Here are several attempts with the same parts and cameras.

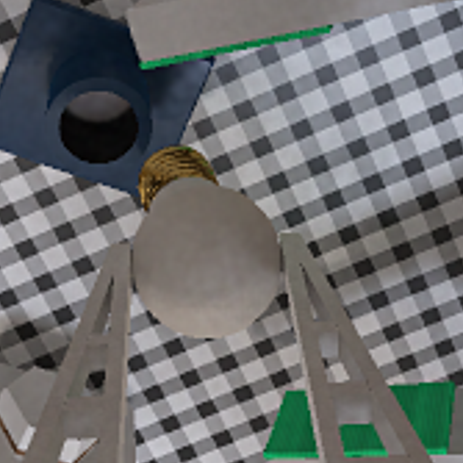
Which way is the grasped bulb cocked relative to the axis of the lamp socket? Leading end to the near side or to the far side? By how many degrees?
Far side, 1°
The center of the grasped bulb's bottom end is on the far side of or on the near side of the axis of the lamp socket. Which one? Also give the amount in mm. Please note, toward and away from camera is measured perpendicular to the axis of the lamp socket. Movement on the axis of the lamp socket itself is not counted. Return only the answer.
Far side, 7 mm
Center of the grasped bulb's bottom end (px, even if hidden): (175, 179)
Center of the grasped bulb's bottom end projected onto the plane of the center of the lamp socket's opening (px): (170, 149)
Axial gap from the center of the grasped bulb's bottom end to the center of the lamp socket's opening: 15 mm

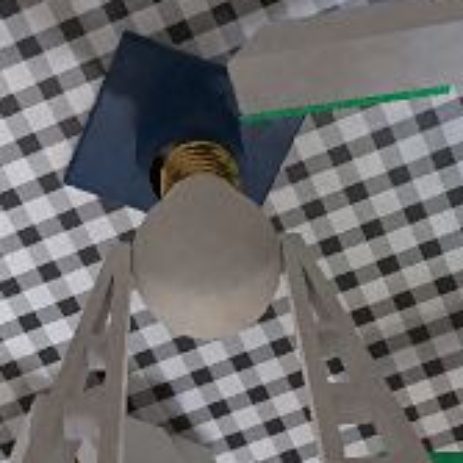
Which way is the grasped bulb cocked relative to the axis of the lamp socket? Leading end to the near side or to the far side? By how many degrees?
0°
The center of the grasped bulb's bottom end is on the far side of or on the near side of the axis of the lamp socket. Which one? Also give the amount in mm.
Near side, 1 mm
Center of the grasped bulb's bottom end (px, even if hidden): (199, 173)
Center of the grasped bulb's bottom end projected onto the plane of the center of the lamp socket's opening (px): (198, 170)
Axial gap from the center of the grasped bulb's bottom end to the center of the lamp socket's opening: 1 mm

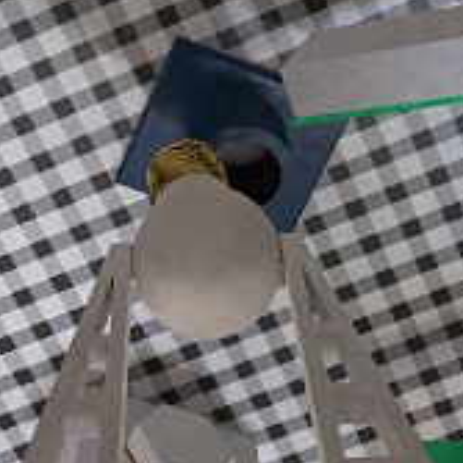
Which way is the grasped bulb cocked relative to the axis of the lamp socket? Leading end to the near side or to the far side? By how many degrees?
Near side, 1°
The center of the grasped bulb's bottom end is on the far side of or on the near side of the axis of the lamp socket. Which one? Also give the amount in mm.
Near side, 8 mm
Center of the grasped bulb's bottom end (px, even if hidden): (185, 172)
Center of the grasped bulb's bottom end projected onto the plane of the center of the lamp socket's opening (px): (184, 150)
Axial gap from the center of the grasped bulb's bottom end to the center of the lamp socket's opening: 11 mm
